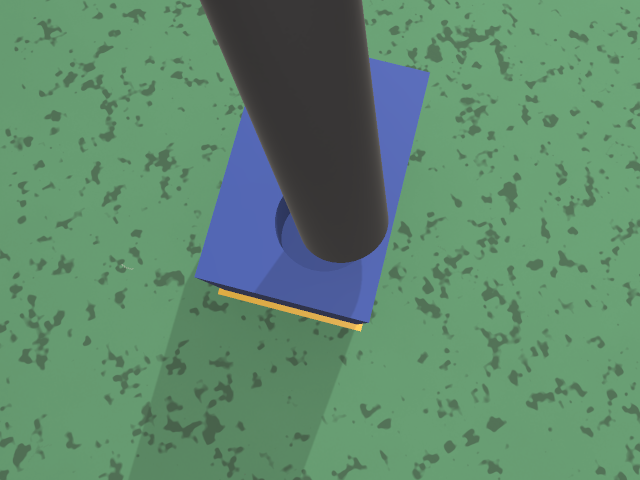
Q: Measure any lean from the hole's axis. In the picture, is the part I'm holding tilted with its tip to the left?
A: No
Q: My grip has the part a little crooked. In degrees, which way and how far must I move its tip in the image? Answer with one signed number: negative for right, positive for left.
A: 9°
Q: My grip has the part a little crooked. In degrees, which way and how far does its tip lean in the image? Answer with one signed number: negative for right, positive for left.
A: -9°
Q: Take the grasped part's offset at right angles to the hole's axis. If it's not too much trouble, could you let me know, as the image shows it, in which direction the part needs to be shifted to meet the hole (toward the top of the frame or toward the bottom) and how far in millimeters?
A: Toward the top of the frame, 1.7 mm
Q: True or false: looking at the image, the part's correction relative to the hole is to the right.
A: False
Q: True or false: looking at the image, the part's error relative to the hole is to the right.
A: True
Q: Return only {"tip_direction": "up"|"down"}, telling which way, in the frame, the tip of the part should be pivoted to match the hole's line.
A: {"tip_direction": "up"}
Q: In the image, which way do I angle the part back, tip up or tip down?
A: Tip up
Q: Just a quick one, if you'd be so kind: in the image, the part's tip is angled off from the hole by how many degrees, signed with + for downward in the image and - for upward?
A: +18°
